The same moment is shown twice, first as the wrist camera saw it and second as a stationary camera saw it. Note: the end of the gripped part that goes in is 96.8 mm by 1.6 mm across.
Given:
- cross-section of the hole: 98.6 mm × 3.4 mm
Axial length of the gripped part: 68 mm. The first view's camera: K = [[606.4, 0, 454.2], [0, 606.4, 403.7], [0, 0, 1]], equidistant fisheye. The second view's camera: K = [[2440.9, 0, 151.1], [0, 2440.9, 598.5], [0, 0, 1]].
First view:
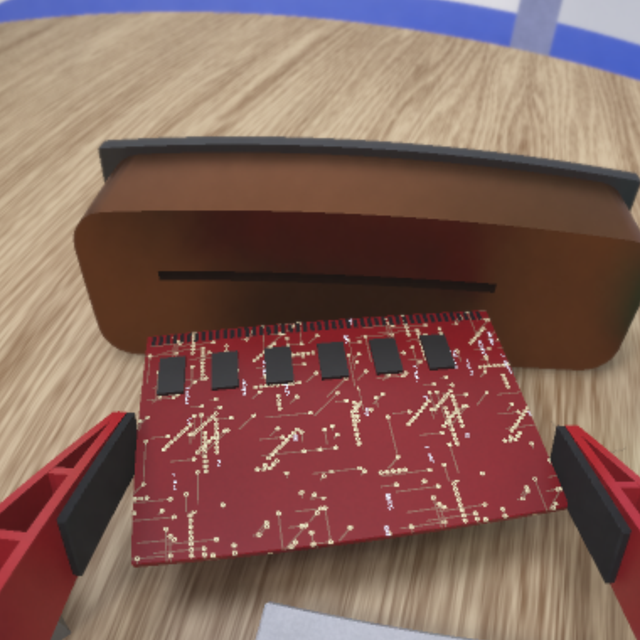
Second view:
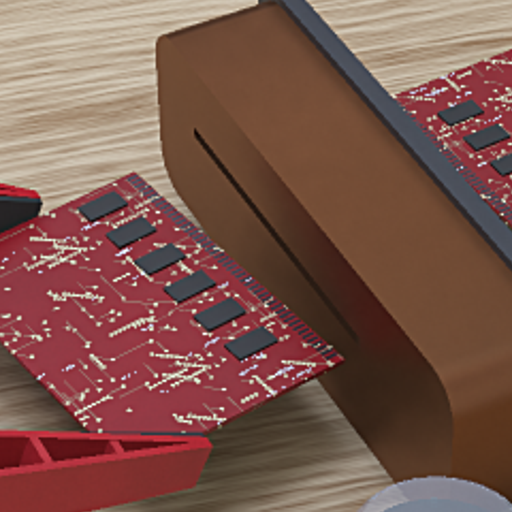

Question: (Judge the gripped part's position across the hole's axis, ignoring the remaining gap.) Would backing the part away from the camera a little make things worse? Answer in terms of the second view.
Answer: Yes
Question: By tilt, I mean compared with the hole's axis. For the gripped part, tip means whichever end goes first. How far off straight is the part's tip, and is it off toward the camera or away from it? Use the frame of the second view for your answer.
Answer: 7°, away from the camera
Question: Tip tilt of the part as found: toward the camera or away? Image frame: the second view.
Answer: As found, the tip is tilted 7° away from the camera.
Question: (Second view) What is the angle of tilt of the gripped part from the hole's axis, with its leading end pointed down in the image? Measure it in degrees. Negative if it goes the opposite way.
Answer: -6
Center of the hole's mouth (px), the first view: (325, 278)
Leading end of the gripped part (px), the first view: (320, 322)
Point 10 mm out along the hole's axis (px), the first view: (322, 301)
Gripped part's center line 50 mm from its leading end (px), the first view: (345, 472)
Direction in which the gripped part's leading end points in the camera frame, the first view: [-0.25, -0.76, 0.60]
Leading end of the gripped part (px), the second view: (235, 263)
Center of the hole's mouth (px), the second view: (273, 232)
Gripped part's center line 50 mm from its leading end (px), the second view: (81, 338)
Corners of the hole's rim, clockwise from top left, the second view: (195, 128), (357, 336), (357, 345), (196, 138)
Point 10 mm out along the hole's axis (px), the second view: (239, 244)
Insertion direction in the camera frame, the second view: [0.91, -0.34, 0.24]
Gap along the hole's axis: 11.1 mm
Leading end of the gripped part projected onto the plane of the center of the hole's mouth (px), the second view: (272, 250)
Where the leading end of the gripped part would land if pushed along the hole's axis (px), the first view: (322, 296)
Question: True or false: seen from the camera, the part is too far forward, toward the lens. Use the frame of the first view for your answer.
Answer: False
